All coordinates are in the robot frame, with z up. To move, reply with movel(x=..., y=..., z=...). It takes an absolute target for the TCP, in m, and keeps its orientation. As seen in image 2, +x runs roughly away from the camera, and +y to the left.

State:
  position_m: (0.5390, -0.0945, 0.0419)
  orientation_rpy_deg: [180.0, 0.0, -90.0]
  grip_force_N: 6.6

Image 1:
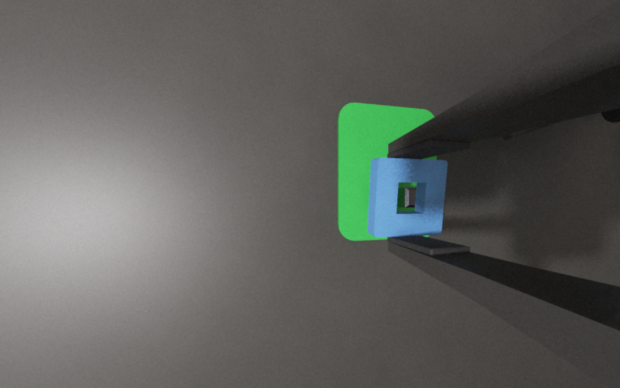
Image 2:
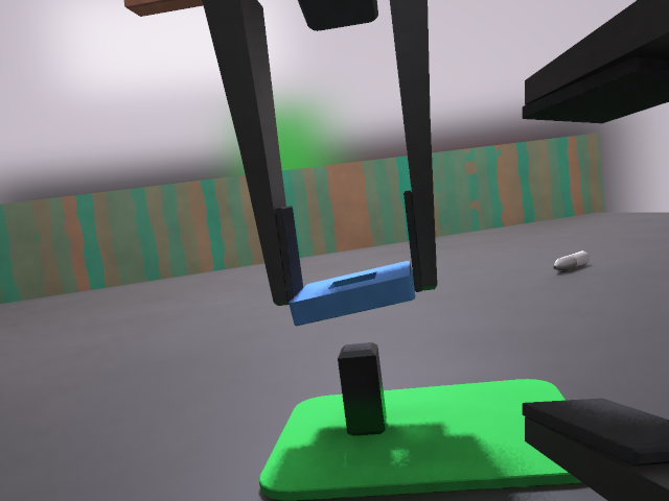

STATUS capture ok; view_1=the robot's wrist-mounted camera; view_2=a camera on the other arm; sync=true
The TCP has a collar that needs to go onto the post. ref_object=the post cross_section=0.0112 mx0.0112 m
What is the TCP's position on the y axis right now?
-0.0945 m
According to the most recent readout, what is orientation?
[180.0, 0.0, -90.0]
